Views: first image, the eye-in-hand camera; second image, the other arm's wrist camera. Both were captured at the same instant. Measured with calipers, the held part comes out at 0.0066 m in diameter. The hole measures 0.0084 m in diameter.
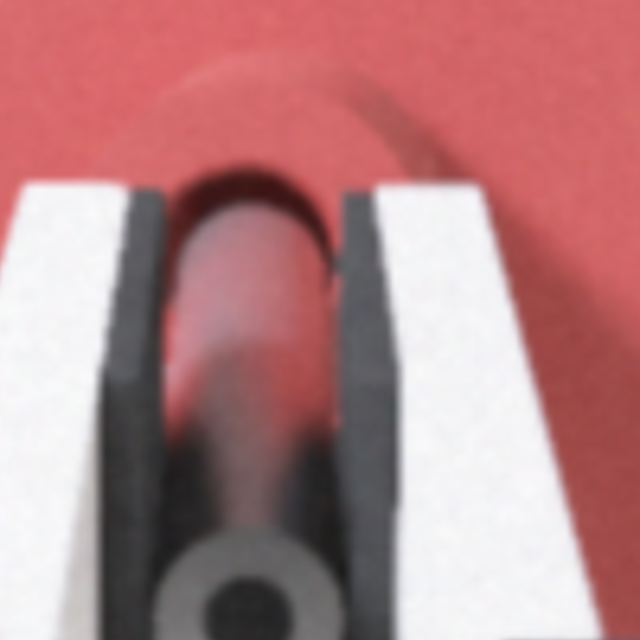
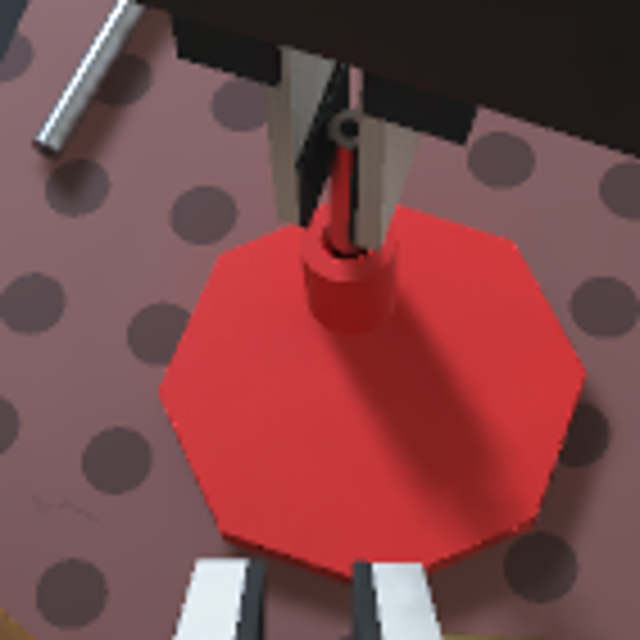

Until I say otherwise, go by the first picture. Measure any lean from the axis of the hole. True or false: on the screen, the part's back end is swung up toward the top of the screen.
False

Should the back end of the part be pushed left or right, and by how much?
Left, 4.7°

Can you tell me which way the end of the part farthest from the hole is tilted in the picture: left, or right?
Right
